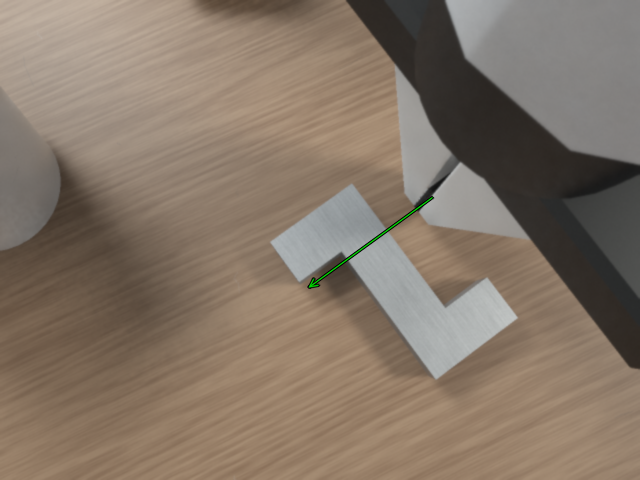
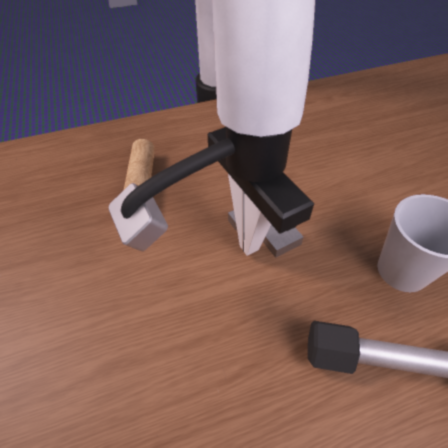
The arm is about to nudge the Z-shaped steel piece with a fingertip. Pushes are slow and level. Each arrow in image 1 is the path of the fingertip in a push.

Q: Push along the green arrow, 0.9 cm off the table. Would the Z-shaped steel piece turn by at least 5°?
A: Yes.
